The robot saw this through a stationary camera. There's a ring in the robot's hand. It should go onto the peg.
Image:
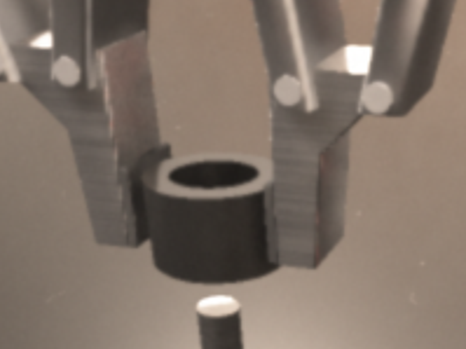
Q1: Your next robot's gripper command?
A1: It's lined up and straight, so slide it straight on.
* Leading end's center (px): [222, 257]
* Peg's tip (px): [218, 306]
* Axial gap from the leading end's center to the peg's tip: 9.4 mm
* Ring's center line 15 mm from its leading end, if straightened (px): [214, 181]
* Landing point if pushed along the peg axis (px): [226, 302]
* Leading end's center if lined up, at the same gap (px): [213, 261]
